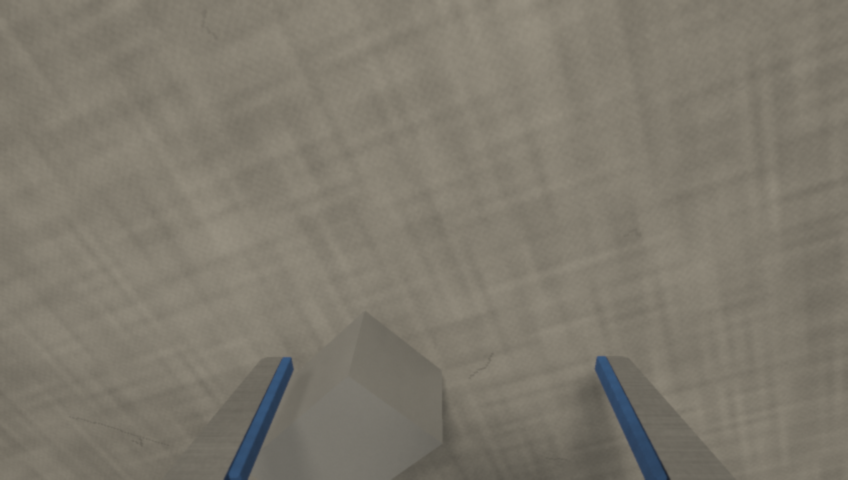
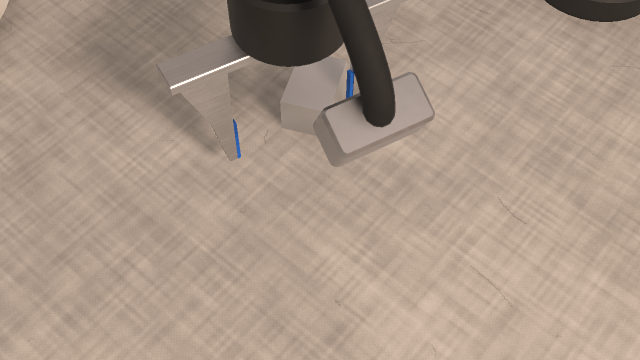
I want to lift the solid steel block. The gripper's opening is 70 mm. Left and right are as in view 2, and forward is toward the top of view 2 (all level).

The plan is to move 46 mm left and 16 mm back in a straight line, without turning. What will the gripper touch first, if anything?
The solid steel block
